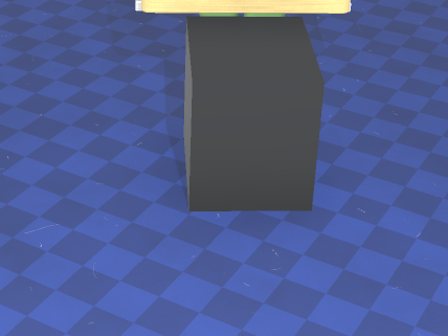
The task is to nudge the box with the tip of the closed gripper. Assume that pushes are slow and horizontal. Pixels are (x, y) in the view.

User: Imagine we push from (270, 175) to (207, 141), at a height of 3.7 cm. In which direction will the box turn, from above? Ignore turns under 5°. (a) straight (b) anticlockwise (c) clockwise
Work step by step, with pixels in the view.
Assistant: In the view, it goes mostly left.
The center of mass is at (247, 110). Projected to the push's height, it's at (246, 116).
The push's line passes below the center of mass.
Pushing left, below the center of mass, turns it clockwise.
Answer: c
